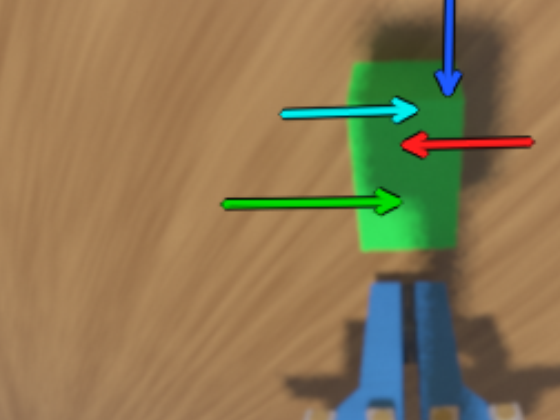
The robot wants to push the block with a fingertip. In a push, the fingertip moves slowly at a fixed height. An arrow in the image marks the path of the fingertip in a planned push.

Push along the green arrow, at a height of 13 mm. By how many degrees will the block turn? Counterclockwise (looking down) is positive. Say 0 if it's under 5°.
22

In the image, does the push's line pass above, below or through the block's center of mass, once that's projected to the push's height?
Below it
